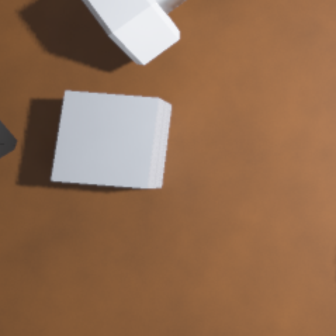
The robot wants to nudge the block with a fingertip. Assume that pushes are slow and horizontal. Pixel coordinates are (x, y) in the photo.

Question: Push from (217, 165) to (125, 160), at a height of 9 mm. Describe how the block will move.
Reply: It slides, and turns clockwise by about 20° (seen from above).
